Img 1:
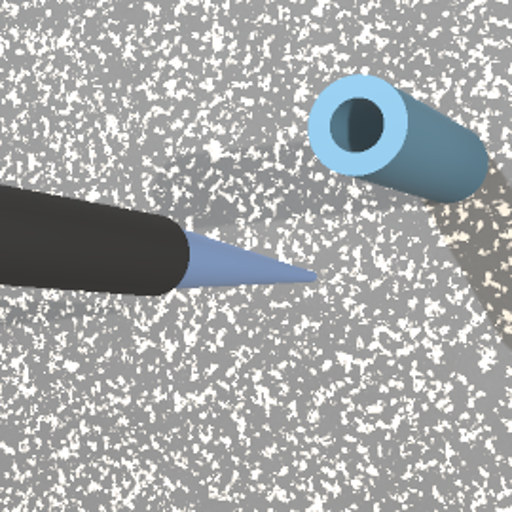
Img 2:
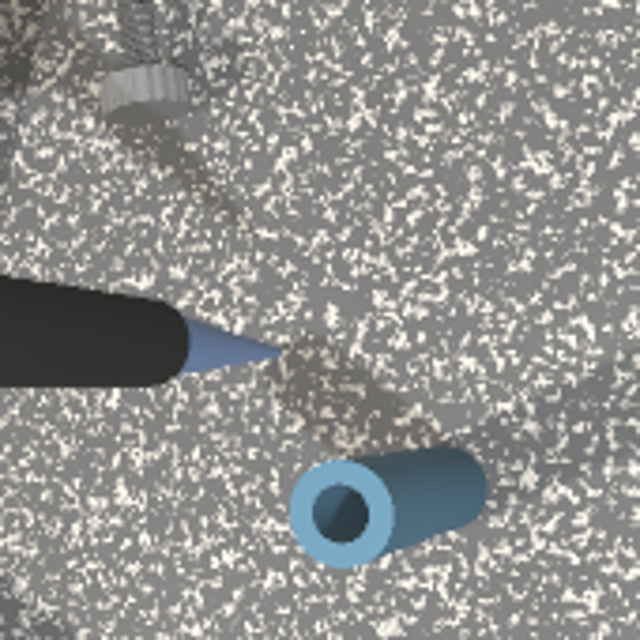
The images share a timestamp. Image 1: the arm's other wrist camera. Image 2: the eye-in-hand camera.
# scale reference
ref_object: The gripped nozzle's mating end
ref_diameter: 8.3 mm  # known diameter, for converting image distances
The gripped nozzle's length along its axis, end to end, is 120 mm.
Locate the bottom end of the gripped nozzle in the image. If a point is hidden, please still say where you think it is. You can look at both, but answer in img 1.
[312, 276]
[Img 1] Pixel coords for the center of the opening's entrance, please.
[356, 125]
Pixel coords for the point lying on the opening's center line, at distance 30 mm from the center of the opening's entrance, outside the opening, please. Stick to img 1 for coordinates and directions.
[294, 98]
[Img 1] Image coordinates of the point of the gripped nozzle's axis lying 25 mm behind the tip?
[242, 267]
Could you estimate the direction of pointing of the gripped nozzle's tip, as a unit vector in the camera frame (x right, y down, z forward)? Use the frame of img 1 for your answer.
[0.55, 0.06, 0.83]
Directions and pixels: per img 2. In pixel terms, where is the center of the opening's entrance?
[340, 514]
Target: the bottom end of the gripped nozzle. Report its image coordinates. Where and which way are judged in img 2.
[276, 352]
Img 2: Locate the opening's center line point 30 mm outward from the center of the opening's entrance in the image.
[269, 531]
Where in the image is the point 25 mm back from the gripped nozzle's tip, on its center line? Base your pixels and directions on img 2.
[221, 348]
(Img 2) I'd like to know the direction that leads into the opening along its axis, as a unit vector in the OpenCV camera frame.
[0.47, 0.01, 0.88]
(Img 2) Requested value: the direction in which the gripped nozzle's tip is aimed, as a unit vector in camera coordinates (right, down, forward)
[0.40, 0.01, 0.92]
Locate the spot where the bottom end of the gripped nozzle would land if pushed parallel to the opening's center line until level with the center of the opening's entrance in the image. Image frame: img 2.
[301, 354]
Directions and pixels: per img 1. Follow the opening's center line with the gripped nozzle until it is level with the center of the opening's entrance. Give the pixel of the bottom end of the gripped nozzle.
[334, 277]
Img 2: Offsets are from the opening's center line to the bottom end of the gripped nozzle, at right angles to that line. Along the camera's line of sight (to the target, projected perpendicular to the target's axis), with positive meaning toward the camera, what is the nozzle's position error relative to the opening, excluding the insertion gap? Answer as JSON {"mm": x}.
{"mm": -4.0}
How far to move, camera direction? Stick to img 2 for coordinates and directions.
4.0 mm toward the camera.
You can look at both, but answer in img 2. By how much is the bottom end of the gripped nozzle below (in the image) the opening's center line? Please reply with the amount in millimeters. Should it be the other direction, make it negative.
-24.8
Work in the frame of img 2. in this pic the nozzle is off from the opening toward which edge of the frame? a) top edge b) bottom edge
a
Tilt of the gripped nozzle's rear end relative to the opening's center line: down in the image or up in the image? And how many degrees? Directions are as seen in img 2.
1° down
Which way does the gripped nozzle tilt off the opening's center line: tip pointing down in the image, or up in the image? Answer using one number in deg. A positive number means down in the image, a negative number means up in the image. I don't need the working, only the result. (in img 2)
-1
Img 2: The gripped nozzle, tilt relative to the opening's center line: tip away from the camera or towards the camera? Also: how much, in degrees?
4° away
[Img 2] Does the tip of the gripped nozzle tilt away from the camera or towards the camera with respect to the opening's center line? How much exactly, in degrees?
4° away
